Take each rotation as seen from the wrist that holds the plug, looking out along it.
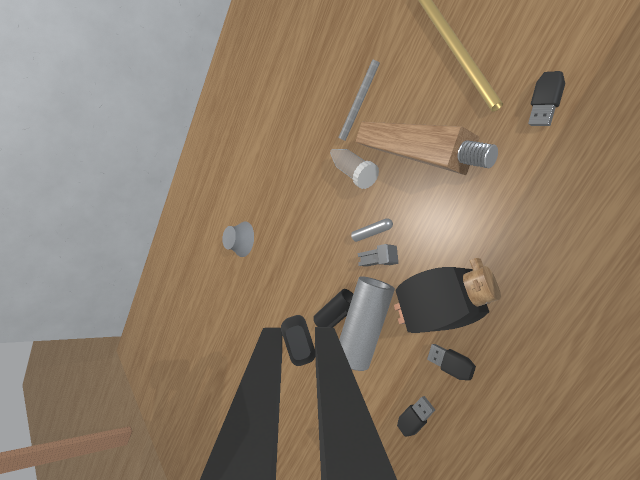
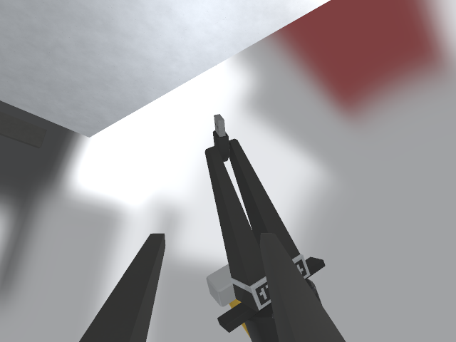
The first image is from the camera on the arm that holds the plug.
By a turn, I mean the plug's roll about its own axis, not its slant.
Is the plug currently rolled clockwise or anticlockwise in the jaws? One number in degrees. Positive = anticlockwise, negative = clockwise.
18
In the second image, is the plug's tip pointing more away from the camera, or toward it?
toward
